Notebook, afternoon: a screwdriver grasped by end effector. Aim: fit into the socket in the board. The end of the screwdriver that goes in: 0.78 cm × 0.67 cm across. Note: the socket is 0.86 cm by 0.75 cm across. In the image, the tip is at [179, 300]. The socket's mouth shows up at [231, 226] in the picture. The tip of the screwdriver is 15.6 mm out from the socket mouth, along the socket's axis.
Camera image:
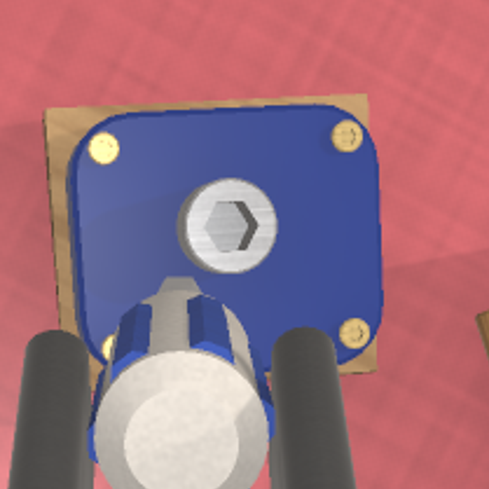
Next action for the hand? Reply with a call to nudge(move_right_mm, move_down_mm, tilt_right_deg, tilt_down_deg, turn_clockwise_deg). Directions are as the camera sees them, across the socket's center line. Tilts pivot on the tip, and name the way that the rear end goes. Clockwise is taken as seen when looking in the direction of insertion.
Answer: nudge(10.1, -10.8, 7, -7, -2)
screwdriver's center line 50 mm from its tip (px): [180, 369]
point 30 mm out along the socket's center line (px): [265, 223]
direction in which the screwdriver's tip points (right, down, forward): [-0.02, -0.31, 0.95]
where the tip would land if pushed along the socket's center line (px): [167, 297]
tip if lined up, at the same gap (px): [248, 224]
